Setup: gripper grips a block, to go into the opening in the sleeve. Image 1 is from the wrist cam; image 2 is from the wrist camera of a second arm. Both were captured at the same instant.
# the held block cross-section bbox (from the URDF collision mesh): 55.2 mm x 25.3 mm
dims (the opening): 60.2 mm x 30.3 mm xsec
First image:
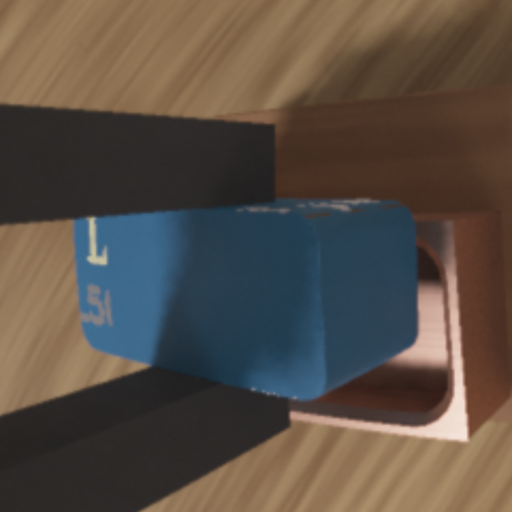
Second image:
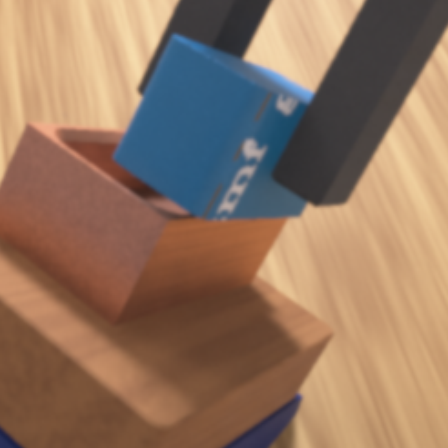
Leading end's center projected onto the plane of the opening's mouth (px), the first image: (286, 268)
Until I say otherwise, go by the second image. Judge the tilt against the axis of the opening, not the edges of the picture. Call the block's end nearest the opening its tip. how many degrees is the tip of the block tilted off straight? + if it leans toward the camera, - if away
+1.5°
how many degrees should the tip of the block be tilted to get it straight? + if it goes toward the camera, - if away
-1.5°
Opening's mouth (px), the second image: (177, 169)
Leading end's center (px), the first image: (283, 268)
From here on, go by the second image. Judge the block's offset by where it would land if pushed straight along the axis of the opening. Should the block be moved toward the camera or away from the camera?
away from the camera
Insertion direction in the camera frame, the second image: [-0.45, 0.84, 0.30]
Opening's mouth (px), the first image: (291, 324)
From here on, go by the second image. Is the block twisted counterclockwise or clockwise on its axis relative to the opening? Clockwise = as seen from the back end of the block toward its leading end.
Clockwise
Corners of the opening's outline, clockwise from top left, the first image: (173, 241), (434, 242), (447, 420), (188, 384)
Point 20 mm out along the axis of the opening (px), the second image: (218, 90)
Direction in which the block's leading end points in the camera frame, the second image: [-0.45, 0.85, 0.27]
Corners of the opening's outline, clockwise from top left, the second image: (50, 131), (188, 139), (279, 199), (163, 210)
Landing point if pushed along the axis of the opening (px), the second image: (213, 193)
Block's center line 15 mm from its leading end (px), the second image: (247, 130)
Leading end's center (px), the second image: (215, 189)
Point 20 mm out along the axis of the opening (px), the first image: (220, 348)
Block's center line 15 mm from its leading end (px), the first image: (228, 281)
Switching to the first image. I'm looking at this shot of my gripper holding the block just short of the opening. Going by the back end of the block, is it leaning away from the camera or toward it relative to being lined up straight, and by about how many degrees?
Away from the camera, 1.5°
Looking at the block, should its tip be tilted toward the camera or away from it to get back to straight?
away
